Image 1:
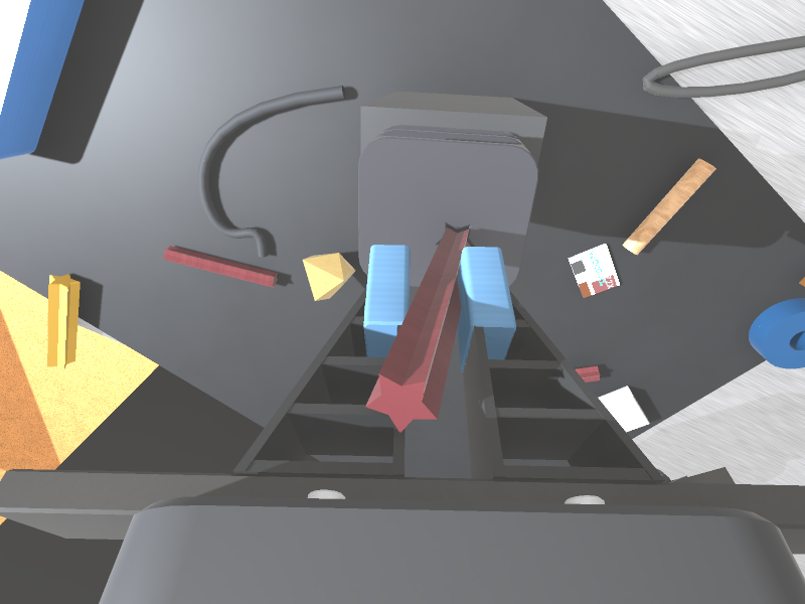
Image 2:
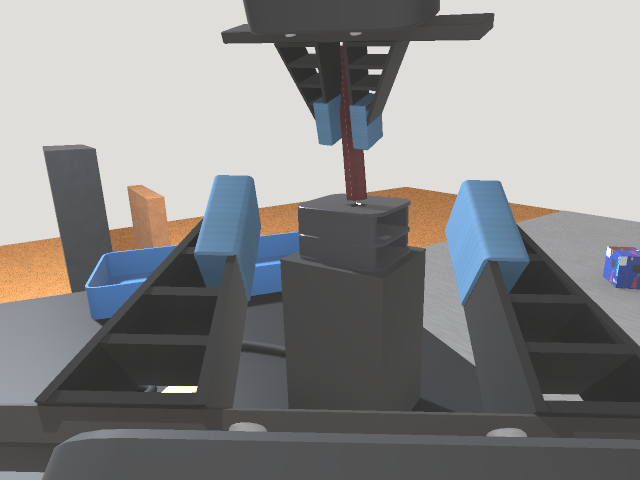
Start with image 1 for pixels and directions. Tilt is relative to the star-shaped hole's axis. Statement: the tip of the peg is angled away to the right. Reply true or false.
true
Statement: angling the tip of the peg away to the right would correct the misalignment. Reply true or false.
false
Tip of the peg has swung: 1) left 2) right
2
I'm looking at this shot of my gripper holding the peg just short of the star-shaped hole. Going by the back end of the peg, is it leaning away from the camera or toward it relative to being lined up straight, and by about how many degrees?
Toward the camera, 4°
